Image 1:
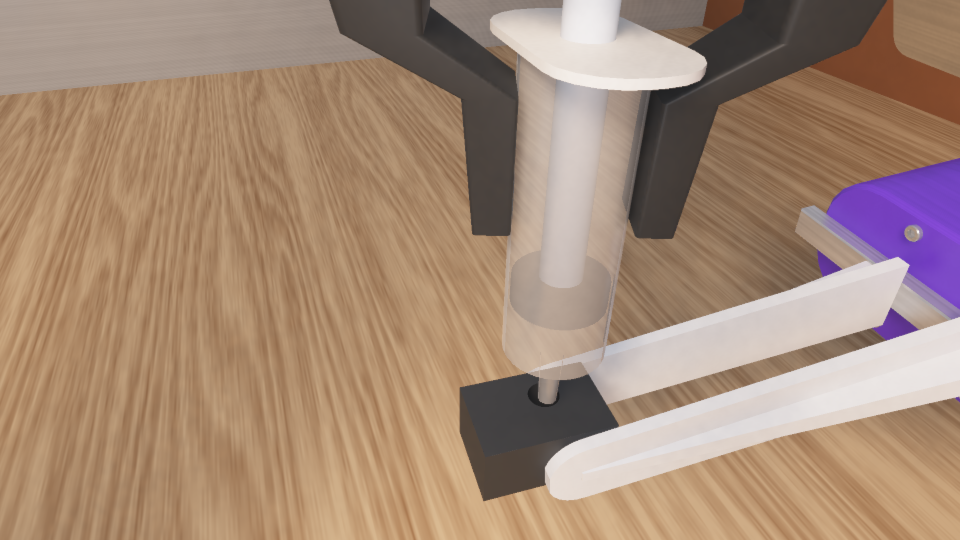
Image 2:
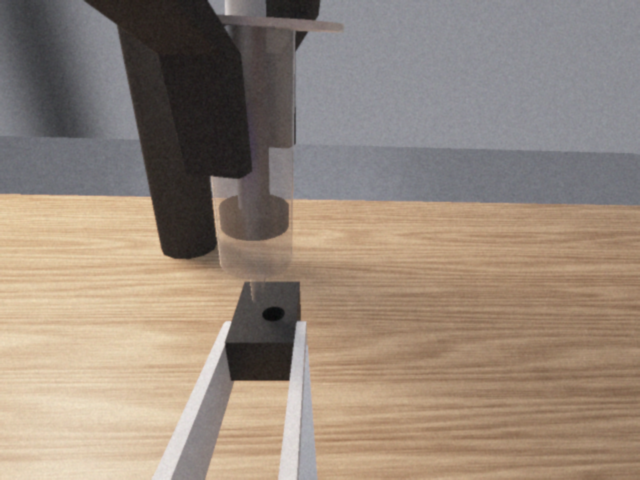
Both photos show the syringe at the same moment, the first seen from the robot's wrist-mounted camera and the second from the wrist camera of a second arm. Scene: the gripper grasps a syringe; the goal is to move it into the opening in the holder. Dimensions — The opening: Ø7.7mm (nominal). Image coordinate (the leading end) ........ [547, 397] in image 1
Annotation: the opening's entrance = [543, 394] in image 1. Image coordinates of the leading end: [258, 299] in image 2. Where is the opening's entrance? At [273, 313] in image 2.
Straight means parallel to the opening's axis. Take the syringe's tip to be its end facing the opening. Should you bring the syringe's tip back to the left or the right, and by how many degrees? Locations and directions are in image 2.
The right, 3°
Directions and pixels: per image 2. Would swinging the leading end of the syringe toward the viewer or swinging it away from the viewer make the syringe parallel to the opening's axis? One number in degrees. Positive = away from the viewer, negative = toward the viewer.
-1
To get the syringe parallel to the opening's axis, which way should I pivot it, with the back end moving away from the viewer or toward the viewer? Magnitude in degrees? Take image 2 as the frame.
1° away
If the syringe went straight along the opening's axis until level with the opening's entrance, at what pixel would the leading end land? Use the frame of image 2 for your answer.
[259, 310]
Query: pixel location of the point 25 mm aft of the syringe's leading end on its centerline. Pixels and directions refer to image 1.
[556, 311]
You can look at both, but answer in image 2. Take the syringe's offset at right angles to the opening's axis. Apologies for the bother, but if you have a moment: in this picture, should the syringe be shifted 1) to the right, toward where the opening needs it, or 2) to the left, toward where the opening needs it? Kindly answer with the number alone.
1
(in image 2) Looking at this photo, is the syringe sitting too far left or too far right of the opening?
It's sitting too far left.
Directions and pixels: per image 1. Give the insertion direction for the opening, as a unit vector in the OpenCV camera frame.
[-0.02, 0.80, 0.61]
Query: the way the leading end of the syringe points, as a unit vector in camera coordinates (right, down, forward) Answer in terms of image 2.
[-0.05, 0.87, 0.49]
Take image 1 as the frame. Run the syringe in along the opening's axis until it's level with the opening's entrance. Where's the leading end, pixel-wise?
[545, 411]
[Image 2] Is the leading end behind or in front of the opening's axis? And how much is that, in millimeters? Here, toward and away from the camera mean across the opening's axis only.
2.4 mm behind
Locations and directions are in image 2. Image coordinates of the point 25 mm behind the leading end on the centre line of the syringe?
[255, 233]
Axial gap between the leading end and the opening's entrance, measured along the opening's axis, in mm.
4.7 mm
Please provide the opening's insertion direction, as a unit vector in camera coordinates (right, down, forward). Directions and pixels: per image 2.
[0.00, 0.88, 0.47]
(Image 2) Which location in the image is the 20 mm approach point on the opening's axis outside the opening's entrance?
[269, 262]
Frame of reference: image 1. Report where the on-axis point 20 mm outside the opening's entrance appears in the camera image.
[551, 333]
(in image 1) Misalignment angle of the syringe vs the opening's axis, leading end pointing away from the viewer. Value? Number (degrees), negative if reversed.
-3
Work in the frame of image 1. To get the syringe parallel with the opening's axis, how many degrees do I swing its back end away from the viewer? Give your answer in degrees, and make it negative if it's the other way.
-3
